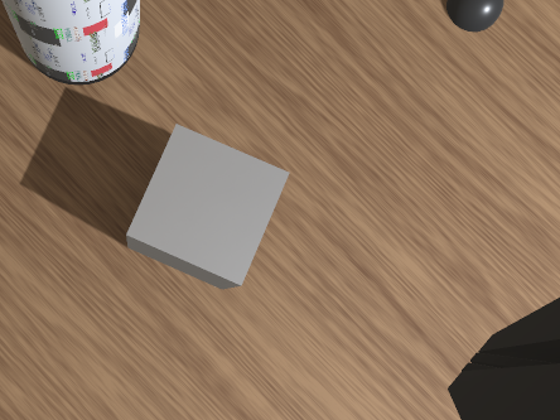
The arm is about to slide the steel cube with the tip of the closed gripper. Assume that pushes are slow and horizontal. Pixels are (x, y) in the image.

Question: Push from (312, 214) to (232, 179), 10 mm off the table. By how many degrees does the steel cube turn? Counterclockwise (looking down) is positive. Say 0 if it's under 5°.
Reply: 30
